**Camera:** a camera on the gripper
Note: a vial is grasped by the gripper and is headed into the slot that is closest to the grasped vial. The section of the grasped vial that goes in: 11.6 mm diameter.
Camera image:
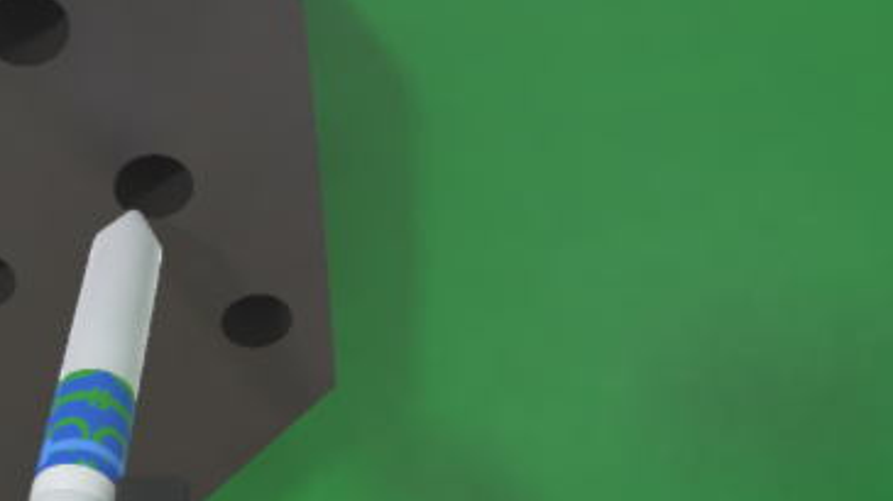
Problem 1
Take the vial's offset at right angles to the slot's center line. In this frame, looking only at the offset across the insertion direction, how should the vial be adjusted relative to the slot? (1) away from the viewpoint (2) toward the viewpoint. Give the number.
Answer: 2

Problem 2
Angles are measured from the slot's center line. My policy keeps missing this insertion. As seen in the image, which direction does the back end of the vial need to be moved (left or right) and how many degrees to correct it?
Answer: Right, 9 degrees

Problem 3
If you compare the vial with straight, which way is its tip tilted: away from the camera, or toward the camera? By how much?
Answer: Away from the camera, 3 degrees

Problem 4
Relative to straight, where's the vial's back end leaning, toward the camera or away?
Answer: It's leaning toward the camera.

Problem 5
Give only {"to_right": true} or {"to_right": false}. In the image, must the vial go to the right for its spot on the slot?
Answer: {"to_right": true}
